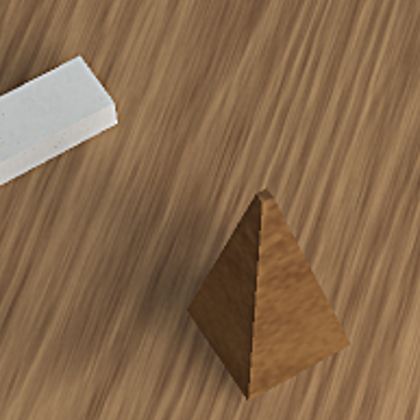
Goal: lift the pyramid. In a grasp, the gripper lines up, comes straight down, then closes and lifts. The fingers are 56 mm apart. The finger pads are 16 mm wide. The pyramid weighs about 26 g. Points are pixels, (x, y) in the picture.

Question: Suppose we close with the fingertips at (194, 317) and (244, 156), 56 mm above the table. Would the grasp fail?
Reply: Yes.
